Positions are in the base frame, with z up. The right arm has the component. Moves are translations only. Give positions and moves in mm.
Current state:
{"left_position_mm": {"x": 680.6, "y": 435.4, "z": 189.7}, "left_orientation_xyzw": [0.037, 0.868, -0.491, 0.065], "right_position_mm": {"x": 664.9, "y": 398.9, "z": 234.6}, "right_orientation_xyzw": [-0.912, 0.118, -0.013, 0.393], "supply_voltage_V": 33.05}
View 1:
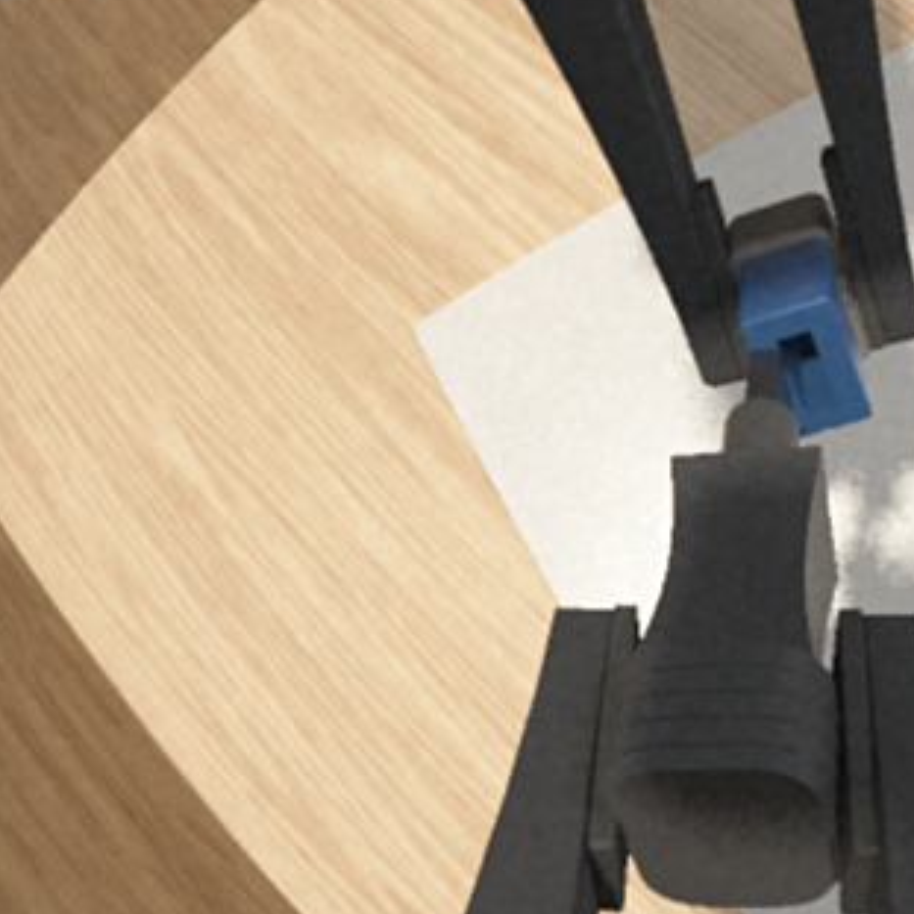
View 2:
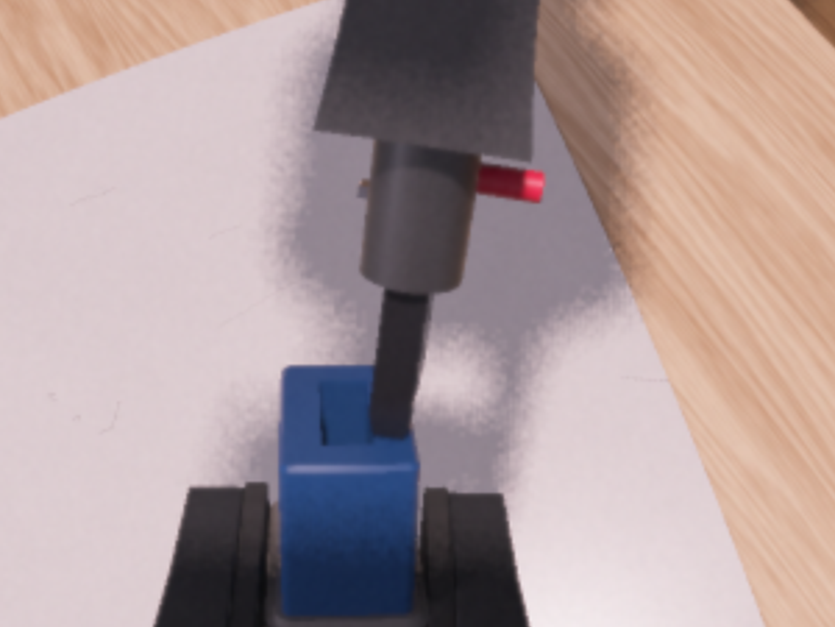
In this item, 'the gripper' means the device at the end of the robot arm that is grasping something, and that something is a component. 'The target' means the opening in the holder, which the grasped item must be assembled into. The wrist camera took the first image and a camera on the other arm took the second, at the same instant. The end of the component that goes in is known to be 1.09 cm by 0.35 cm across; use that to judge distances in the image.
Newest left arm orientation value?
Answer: [0.037, 0.868, -0.491, 0.065]

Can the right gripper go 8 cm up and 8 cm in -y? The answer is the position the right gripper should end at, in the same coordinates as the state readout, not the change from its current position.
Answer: {"x": 664.9, "y": 318.9, "z": 314.6}
